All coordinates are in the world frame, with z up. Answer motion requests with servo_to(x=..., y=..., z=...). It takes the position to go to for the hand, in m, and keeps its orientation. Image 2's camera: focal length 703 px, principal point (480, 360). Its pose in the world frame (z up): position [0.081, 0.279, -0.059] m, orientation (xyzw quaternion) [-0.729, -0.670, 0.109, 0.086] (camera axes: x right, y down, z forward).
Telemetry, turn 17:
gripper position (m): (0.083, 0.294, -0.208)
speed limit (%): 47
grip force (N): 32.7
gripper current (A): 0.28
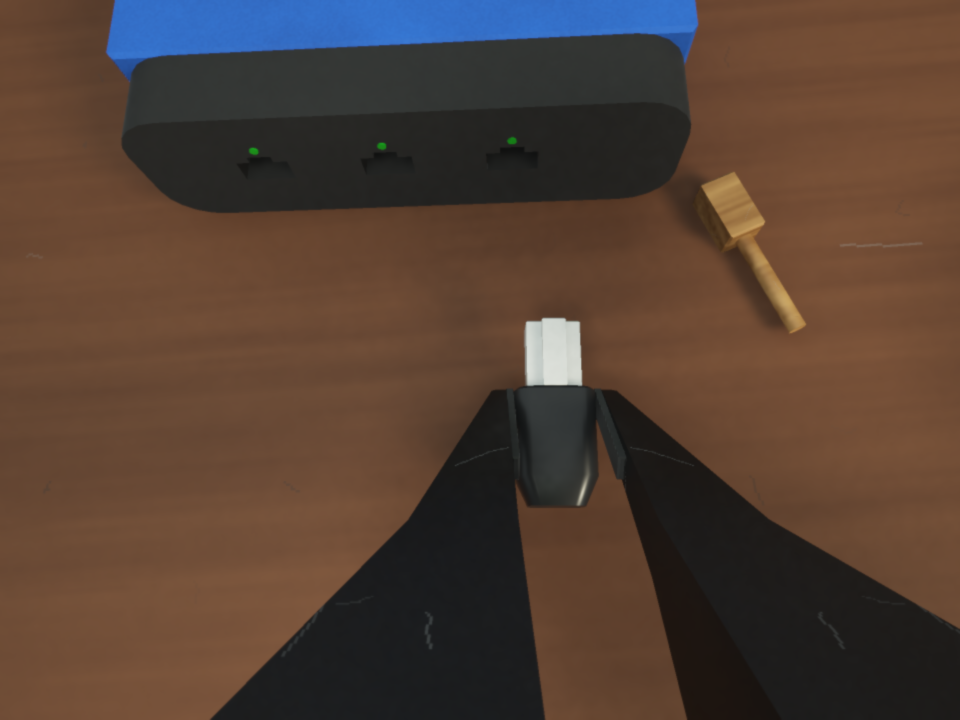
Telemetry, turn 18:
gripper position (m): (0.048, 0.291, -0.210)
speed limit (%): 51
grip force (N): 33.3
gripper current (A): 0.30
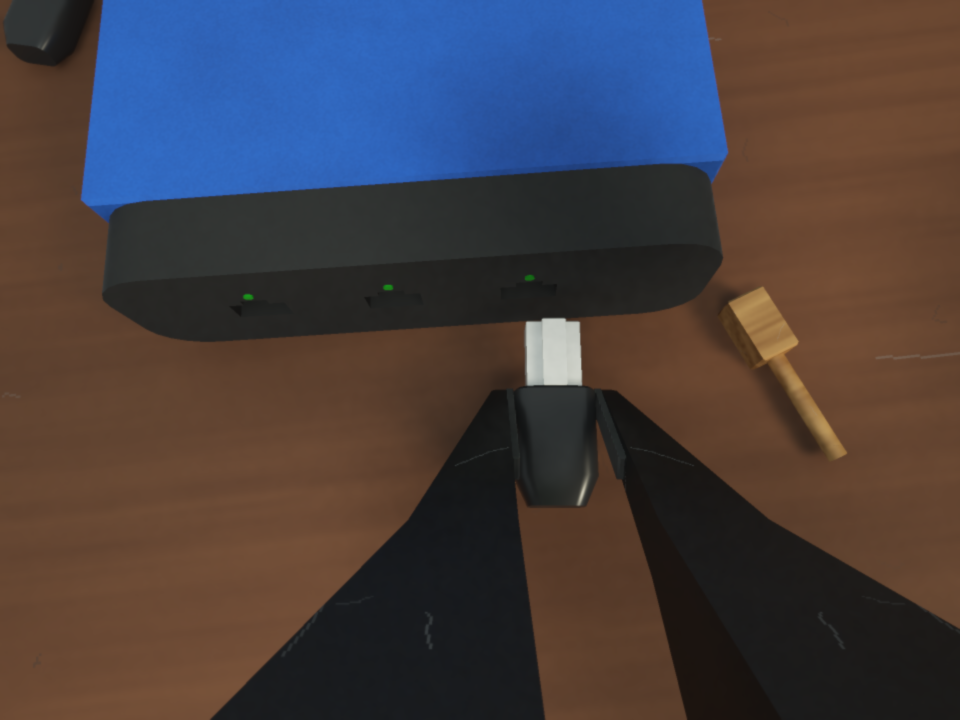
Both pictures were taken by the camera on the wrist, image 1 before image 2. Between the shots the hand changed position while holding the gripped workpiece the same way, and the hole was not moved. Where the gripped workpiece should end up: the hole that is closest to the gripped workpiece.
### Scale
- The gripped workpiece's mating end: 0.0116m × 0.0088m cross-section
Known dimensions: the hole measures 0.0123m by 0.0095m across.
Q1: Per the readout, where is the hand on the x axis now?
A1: 0.048 m

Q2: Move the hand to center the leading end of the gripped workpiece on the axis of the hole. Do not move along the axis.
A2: servo_to(x=0.048, y=0.286, z=-0.207)
